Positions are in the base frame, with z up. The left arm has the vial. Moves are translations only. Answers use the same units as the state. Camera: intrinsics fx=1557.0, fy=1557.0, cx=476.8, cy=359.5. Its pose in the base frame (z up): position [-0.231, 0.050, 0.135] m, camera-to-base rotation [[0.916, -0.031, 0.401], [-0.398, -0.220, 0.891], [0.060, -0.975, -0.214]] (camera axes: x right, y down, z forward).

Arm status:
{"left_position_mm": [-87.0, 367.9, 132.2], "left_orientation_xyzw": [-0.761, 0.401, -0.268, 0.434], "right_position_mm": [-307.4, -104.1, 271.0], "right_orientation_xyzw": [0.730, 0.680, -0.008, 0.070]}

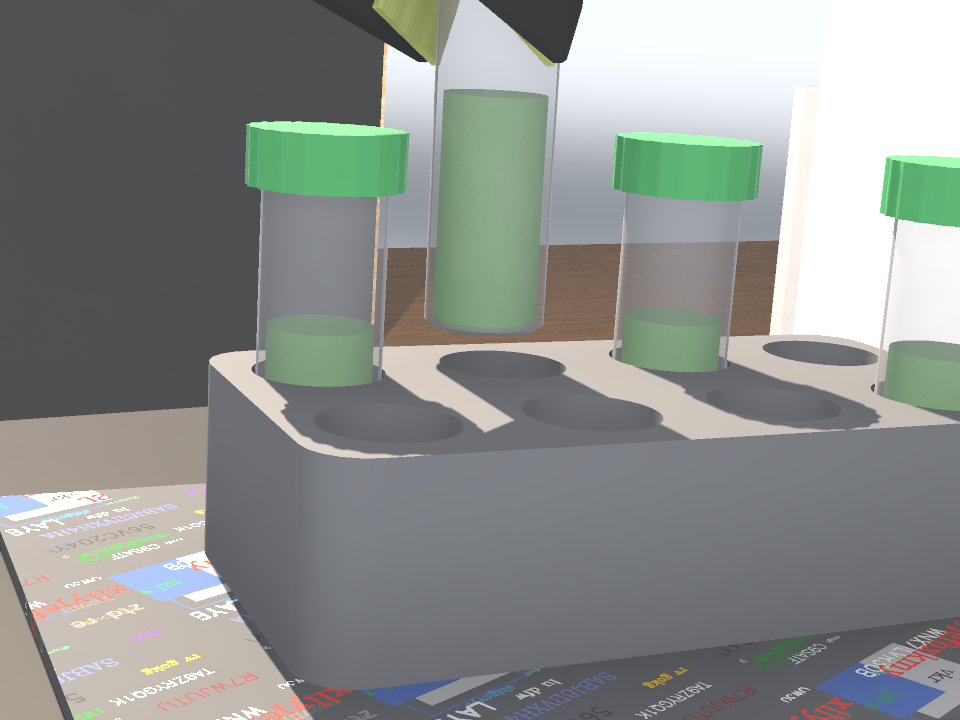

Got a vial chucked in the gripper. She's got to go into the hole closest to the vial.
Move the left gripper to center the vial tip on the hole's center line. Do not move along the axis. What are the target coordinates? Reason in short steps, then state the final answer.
Now at [-87.0, 367.9, 132.2]
Move by [4.0, -3.3, 0.0]
x: -87.0 + 4.0 = -83.0
y: 367.9 - 3.3 = 364.6
z: 132.2 + 0.0 = 132.2
Answer: [-83.0, 364.6, 132.2]
